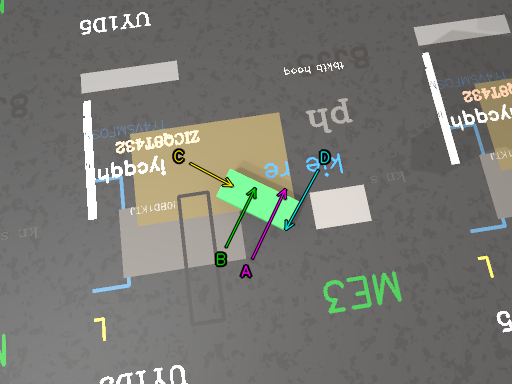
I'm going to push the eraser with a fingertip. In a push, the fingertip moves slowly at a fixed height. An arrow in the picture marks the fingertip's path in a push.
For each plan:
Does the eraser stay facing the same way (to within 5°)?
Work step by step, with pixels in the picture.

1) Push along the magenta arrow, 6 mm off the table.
Center of mass: (258, 200)
Path: (252, 258) to (285, 189)
Looking along the push, its line passes 14 mm right of the center of mass.
Pushing on the right turns it counterclockwise.
Answer: No.
